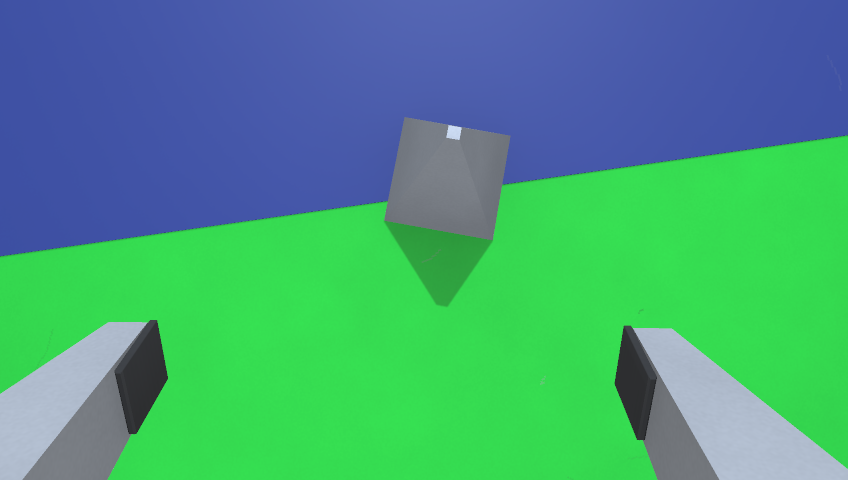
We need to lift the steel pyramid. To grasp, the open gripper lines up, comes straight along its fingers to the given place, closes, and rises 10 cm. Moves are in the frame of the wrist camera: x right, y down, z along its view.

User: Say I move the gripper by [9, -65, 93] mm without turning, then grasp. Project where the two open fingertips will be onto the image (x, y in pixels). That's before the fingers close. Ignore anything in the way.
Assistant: [302, 100] and [562, 102]

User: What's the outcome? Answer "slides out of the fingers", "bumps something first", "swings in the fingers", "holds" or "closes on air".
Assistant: slides out of the fingers
